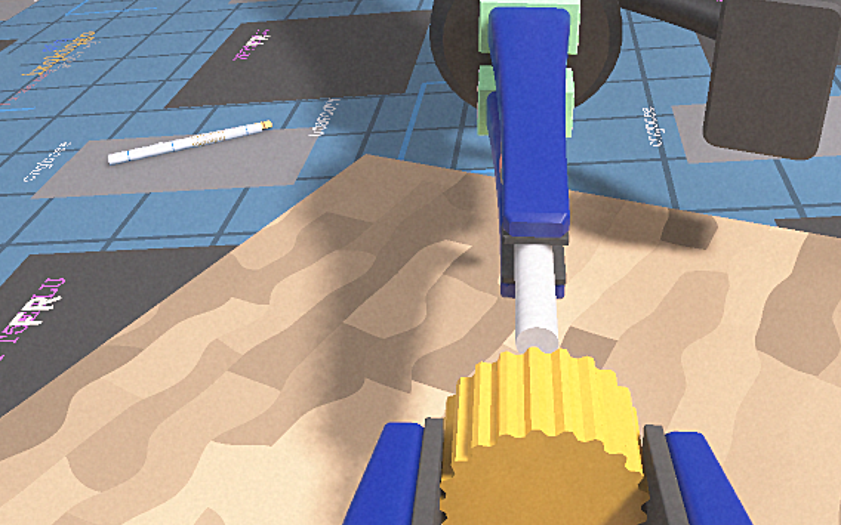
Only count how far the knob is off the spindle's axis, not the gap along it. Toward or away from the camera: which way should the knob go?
Away from the camera

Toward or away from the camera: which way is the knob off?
Toward the camera
